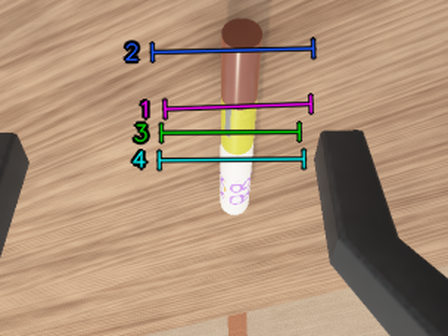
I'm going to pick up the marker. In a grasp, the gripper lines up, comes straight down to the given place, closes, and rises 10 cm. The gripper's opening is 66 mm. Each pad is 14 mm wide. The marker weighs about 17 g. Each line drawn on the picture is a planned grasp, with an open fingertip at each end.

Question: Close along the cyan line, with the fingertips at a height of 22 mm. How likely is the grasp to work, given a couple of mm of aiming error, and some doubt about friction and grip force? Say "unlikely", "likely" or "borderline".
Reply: unlikely
